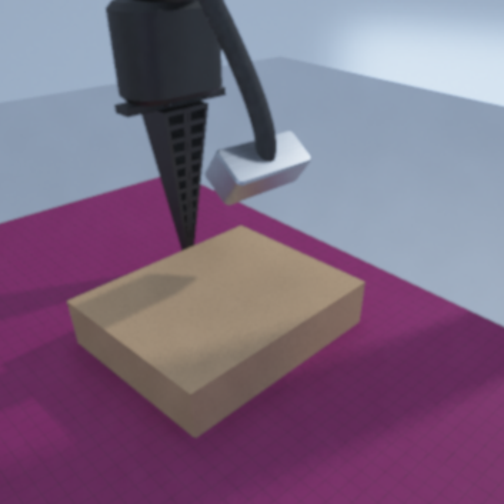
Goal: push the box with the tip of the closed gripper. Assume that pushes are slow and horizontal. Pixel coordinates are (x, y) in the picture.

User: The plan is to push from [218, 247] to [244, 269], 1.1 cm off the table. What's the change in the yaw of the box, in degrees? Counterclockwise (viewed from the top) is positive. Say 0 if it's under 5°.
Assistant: -12
